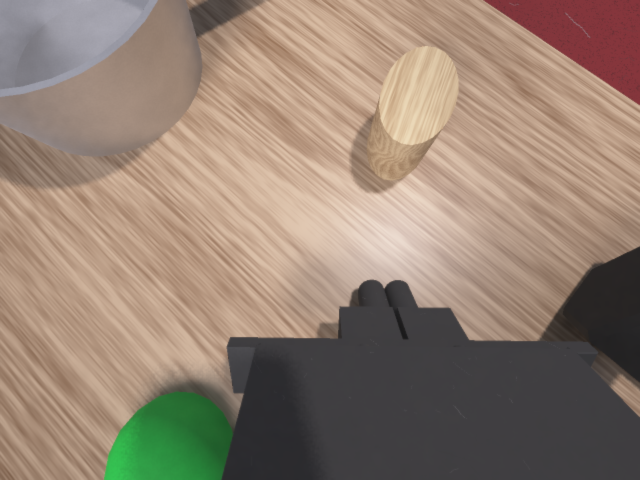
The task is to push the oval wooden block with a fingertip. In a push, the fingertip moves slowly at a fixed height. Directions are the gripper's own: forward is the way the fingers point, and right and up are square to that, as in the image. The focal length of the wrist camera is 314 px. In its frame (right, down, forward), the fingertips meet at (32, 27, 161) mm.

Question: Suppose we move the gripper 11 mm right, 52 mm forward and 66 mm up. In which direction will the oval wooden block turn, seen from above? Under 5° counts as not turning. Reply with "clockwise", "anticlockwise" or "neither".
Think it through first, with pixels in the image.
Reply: The push goes from (383, 292) to (398, 145).
In the image, it goes mostly up.
The center of mass is at (407, 118). Projected to the push's height, it's at (401, 131).
The push's line passes through the center of mass.
Pushing up, through the center of mass, slides it with almost no turn.
Answer: neither
